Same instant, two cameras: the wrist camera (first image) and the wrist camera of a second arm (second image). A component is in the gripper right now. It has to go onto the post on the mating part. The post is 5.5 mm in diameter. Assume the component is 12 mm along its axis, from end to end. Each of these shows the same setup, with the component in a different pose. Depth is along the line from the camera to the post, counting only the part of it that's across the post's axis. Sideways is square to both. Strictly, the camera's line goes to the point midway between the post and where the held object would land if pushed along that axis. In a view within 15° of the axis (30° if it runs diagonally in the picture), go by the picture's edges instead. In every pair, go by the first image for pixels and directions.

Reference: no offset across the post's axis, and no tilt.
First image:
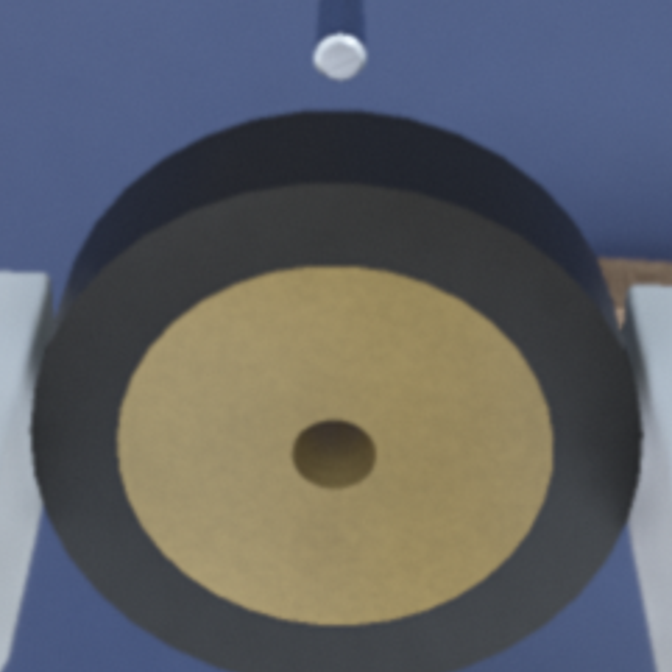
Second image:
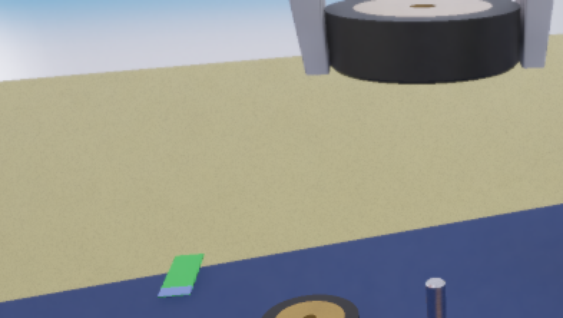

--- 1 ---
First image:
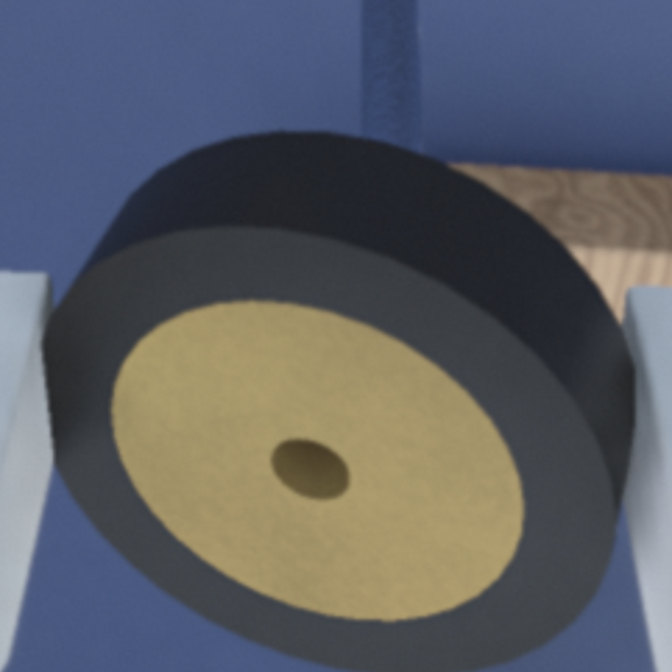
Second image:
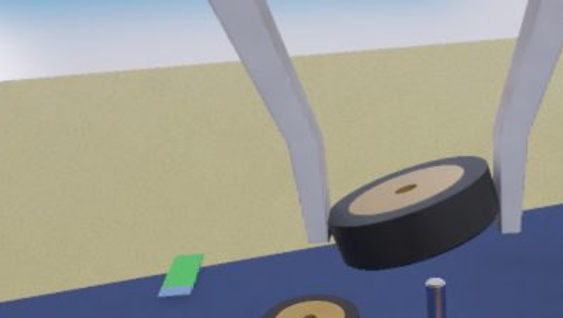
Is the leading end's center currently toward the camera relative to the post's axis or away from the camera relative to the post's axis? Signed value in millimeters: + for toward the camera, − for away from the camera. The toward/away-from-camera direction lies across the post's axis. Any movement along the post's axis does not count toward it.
-1.5
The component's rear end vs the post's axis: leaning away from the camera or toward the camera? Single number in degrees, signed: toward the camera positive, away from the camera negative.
6.2
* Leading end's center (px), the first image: (357,356)

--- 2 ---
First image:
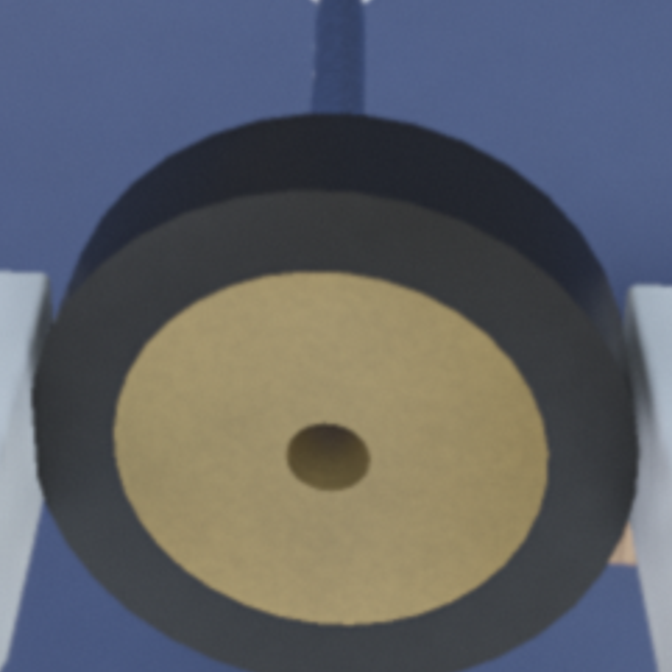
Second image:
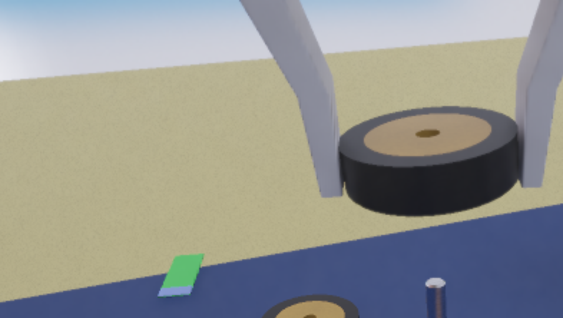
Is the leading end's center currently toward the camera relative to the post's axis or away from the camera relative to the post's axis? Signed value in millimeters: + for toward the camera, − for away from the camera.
-2.3
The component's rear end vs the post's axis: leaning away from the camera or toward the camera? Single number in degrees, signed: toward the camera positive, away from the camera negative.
-1.4
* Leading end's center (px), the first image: (340,357)

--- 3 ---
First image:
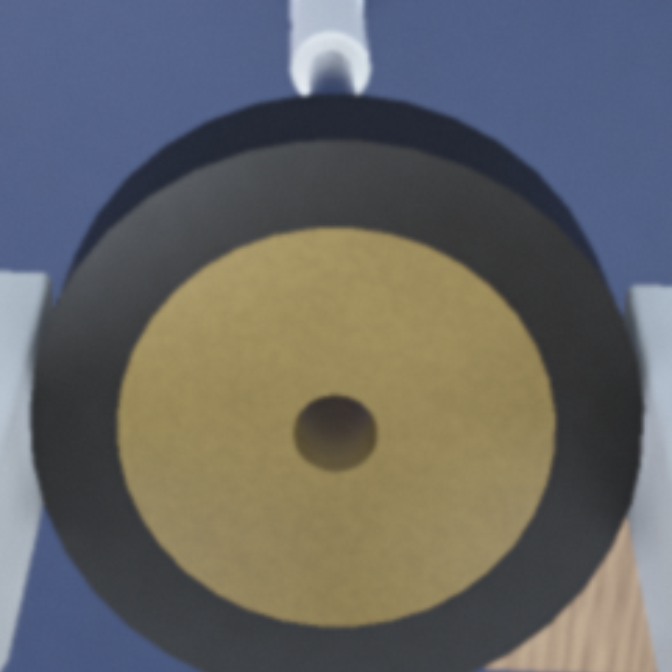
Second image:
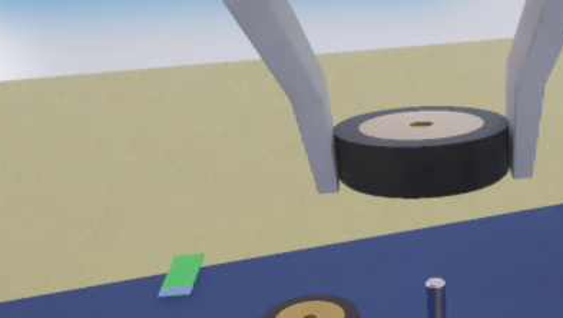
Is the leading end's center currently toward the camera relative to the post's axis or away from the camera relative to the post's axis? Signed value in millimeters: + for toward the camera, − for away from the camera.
2.8
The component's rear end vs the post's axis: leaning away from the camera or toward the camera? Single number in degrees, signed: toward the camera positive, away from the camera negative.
3.2
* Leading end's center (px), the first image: (334,358)

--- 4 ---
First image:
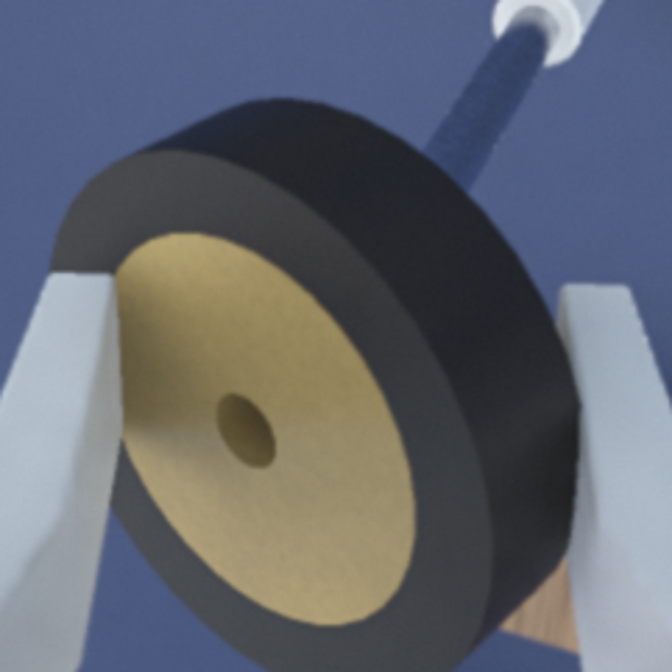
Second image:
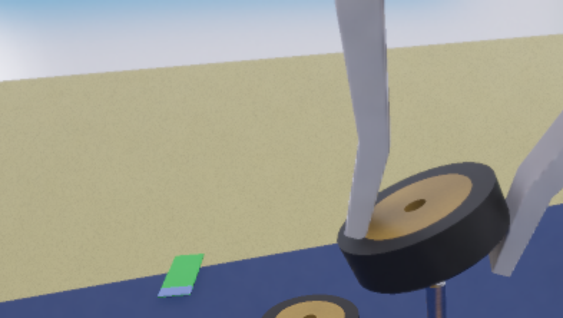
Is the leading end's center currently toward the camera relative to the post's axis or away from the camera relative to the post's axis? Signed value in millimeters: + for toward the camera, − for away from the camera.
-3.6
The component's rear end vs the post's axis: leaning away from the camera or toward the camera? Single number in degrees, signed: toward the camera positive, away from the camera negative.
-9.4
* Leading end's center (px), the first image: (351,358)

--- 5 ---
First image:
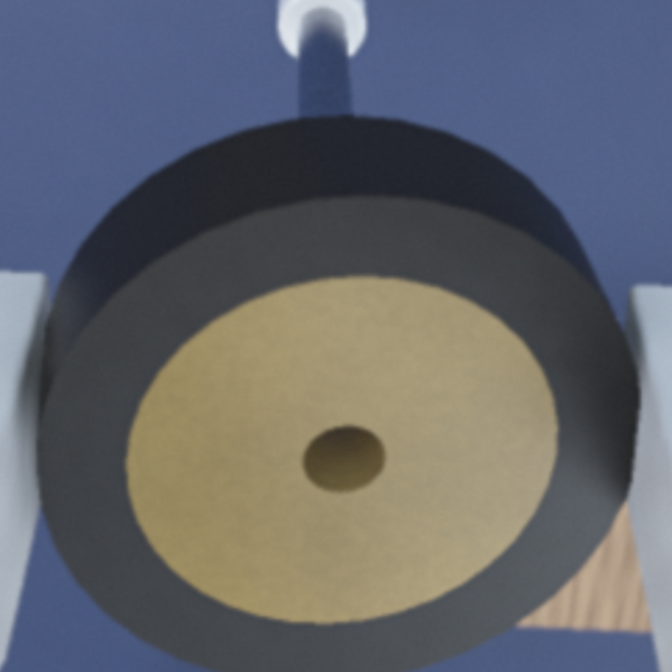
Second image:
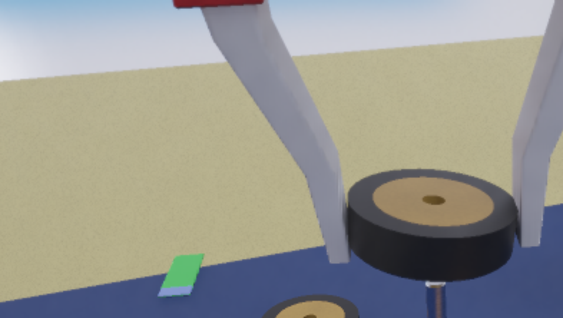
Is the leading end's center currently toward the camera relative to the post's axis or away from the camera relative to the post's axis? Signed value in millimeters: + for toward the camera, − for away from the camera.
-1.8
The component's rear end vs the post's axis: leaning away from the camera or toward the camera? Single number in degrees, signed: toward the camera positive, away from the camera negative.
-2.1
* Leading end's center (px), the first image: (323,356)
